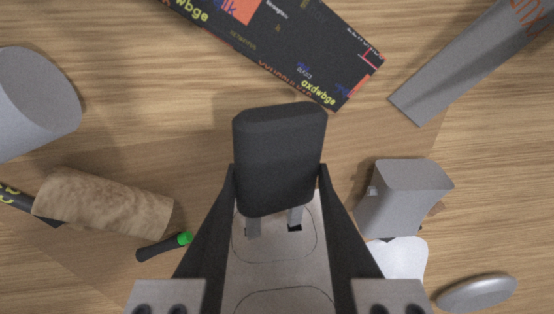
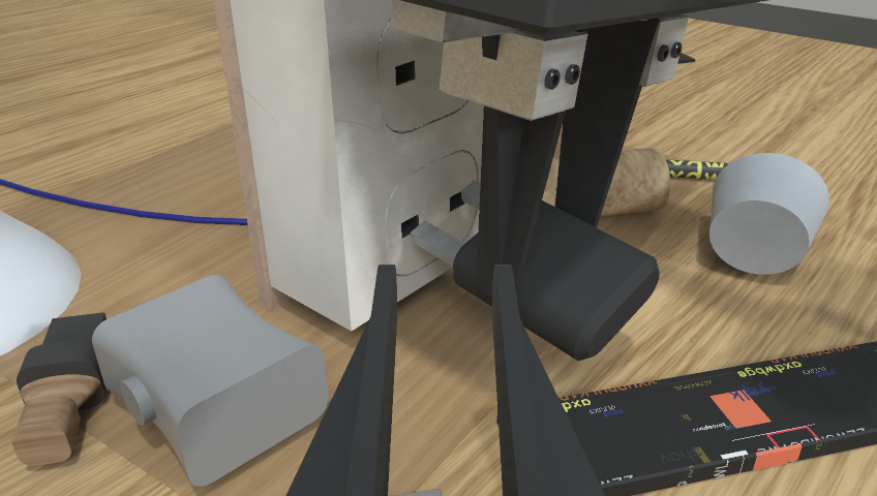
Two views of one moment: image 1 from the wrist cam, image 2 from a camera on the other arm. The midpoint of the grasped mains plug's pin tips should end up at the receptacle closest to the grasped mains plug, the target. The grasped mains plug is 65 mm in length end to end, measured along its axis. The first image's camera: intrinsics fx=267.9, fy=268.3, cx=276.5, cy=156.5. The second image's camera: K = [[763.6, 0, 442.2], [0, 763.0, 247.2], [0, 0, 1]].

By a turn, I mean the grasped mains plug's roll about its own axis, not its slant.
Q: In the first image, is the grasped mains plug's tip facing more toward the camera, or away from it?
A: away
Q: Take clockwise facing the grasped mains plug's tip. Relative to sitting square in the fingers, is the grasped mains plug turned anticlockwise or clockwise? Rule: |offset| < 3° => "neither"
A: clockwise
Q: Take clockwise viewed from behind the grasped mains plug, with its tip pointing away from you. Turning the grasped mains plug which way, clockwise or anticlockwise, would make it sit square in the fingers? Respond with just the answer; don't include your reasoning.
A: clockwise
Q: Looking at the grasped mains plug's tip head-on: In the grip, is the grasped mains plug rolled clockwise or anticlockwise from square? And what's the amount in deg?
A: 23° clockwise
